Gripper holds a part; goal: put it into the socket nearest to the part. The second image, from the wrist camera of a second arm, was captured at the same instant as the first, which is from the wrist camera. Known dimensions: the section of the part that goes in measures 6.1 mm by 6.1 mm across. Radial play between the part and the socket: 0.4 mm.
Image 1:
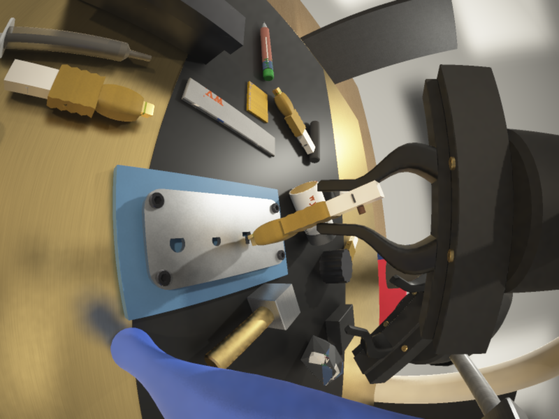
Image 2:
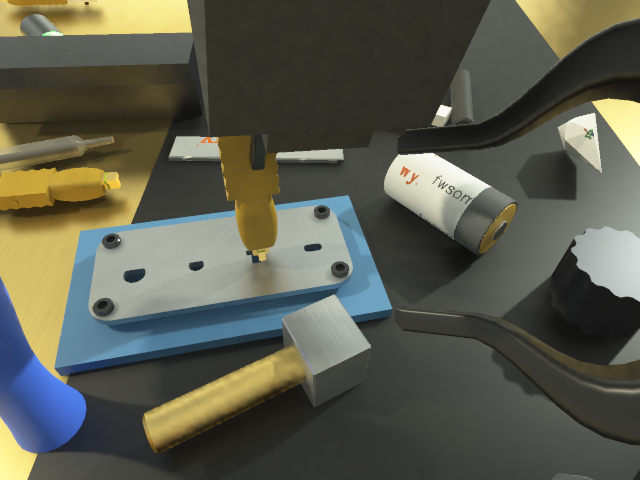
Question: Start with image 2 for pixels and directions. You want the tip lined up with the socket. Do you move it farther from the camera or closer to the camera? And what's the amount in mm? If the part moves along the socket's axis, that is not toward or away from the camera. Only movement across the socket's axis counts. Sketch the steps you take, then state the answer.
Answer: Image 2: tip at (261, 256), socket at (255, 256)
Image 1: tip at (252, 240), socket at (247, 237)
Let g be the gap along the axis, d the offset away from image 2's camera, and s the offset to the right in image 2
s ≈ 2.2 mm
In image 2 it looks -0.4 mm out along the axis: 0.66 g + 0.75 d - 0.01 s = -0.4
In image 1 it looks 2.0 mm across the axis (down is positive): -1.0 d + 0.06 s = 2.0
Solving: g = 1.5 mm, d = -1.9 mm
Answer: 1.9 mm farther
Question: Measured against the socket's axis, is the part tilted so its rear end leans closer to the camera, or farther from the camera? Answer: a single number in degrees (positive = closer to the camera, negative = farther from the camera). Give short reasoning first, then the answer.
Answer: If it were straight, the part would be seen about 41° from end-on
It's seen about 52° from end-on
Its rear end leans 52 - 41 = 11° farther from the camera, so its tip points closer to the camera
Answer: -11
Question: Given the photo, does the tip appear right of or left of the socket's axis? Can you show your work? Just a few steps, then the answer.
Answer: Tip at (261, 256), socket at (255, 256)
Gap along the axis ≈ 1.6 mm
Pushed straight in, it lands at (261, 259)
Its miss has a component of 5.7 px right
Scale that way ≈ 2.66 px/mm
Offset = 5.7 / 2.66 = 2.1 mm
Answer: Right
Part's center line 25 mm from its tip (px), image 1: (287, 227)
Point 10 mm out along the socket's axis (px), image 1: (260, 236)
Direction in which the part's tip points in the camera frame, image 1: [-0.77, 0.35, 0.53]
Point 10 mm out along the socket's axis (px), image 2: (253, 238)
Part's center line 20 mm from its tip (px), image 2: (255, 211)
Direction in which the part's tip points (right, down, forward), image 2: [0.03, 0.80, 0.59]
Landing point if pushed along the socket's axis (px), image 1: (250, 241)
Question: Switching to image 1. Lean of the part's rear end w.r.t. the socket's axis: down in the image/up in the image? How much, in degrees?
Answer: 11 degrees up
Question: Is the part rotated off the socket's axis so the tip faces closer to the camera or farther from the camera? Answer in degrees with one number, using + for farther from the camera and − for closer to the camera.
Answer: 0
